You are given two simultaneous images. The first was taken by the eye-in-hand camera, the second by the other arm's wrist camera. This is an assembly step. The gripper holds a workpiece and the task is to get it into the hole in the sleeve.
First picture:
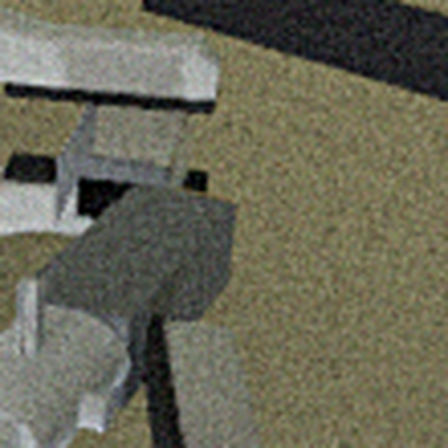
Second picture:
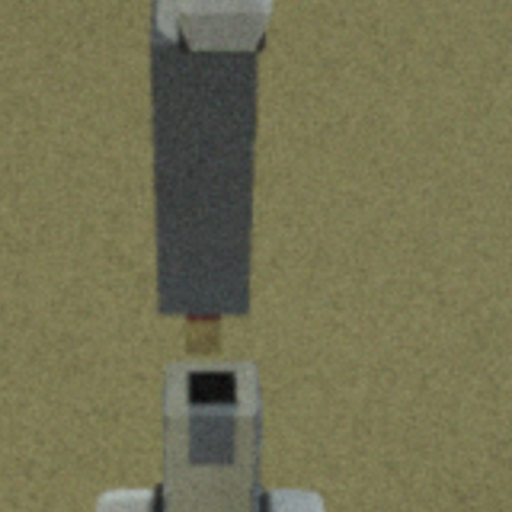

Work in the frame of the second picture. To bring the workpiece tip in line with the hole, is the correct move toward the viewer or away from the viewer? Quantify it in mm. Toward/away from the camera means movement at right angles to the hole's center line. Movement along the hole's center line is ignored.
toward, 9.6 mm
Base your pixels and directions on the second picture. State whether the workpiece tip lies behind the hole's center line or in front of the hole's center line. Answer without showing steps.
behind
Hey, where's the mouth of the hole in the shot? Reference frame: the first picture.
[110, 200]
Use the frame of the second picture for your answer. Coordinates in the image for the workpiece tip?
[203, 336]
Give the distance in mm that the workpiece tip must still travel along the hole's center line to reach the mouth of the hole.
0.8 mm
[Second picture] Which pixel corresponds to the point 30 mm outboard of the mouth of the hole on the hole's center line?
[215, 41]
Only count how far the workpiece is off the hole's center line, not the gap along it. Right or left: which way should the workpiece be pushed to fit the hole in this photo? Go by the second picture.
It should be pushed to the right.
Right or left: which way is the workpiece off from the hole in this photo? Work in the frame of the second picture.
It's off to the left.
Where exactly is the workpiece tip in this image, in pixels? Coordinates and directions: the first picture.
[206, 208]
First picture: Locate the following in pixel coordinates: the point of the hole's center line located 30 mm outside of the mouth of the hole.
[48, 347]
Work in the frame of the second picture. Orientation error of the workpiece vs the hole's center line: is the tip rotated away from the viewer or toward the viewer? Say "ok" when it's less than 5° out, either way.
away
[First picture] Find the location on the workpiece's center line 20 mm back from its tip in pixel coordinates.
[126, 291]
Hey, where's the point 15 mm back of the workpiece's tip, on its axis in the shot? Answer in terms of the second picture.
[203, 201]
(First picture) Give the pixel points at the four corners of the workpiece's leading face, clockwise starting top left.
[180, 186], [237, 199], [233, 230], [177, 218]
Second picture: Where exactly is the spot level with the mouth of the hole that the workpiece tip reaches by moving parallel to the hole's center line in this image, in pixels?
[203, 343]
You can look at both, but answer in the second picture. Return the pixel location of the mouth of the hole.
[211, 387]
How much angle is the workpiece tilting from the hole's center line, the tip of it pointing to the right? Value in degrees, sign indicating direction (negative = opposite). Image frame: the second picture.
0
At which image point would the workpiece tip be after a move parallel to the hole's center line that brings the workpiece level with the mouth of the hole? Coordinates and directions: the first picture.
[207, 205]
